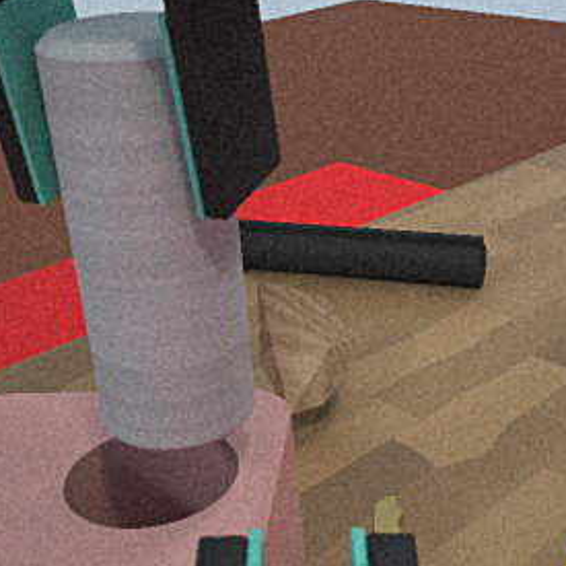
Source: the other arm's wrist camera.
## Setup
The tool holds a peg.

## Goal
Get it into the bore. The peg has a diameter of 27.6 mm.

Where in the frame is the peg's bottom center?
[181, 415]

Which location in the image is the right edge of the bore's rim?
[237, 457]

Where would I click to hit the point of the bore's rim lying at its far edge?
[145, 428]

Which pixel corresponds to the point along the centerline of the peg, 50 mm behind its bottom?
[144, 151]

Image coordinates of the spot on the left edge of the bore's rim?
[63, 490]

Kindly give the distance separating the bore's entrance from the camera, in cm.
19.6 cm

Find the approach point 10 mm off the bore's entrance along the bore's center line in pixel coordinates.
[143, 429]

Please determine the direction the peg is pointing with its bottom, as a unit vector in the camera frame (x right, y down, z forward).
[0.03, 0.87, 0.50]

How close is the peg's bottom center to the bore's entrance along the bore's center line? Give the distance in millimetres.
13 mm

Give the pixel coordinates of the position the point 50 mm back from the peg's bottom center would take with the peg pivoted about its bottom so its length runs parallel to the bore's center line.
[138, 151]

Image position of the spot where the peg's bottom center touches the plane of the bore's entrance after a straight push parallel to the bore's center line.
[190, 471]

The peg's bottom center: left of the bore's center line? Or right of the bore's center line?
right

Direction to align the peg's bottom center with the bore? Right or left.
left

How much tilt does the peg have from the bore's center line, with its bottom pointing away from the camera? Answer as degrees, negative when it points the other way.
1

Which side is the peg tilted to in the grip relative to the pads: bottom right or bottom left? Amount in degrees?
left, 1 deg
